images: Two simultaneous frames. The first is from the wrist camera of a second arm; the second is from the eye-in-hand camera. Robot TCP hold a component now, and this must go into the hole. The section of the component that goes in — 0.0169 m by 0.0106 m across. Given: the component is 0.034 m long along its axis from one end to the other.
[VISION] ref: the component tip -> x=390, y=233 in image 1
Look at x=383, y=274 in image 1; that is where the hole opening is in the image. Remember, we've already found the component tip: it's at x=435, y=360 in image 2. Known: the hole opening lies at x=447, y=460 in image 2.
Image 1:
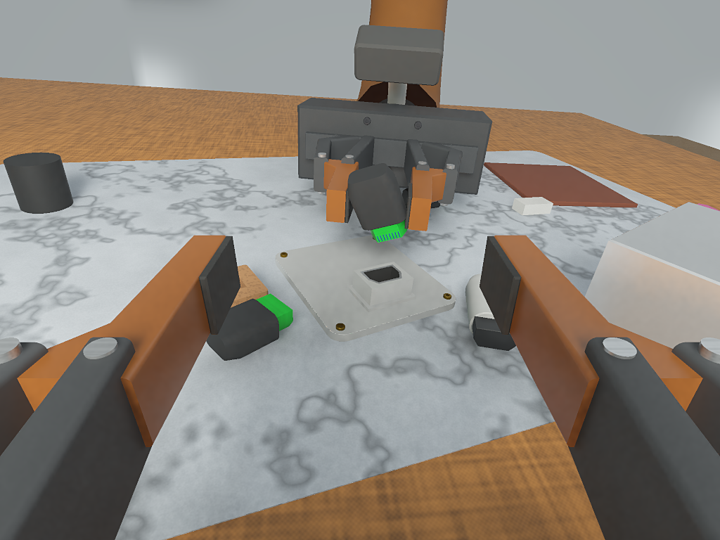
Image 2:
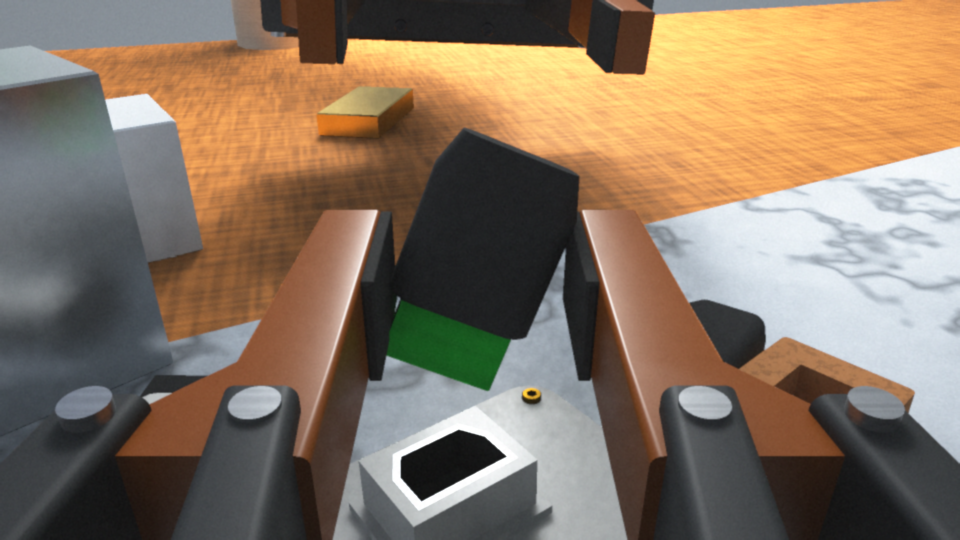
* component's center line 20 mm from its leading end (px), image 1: x=377, y=199
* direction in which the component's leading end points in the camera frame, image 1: [0.34, 0.70, 0.62]
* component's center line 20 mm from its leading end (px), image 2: x=484, y=241
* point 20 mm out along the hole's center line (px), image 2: x=442, y=363
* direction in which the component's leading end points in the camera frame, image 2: [-0.37, 0.90, 0.22]
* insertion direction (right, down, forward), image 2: [0.02, 0.89, 0.46]
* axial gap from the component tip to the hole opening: 0.0221 m
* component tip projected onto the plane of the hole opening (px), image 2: x=442, y=469
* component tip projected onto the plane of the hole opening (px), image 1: x=385, y=272

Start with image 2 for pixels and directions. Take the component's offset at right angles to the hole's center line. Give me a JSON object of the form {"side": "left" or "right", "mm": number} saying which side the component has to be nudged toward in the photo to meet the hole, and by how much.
{"side": "right", "mm": 1.0}

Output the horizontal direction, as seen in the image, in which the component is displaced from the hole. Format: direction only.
left

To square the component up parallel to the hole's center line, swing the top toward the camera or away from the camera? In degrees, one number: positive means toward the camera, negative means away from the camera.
12

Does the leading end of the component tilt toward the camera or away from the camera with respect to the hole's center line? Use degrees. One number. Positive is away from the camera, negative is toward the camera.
-12

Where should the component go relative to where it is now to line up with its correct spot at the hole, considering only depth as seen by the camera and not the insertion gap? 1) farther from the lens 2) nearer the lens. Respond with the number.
1

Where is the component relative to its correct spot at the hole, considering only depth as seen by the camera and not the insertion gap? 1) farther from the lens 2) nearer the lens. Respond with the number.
2

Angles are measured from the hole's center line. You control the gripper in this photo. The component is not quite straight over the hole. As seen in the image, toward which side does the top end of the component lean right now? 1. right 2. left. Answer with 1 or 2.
1

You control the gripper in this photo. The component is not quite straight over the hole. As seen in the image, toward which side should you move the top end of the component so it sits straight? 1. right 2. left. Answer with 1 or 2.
2

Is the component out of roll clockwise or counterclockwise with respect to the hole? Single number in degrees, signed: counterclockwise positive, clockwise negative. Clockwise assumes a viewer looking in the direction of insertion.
-36

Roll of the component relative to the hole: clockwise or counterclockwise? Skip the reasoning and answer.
clockwise
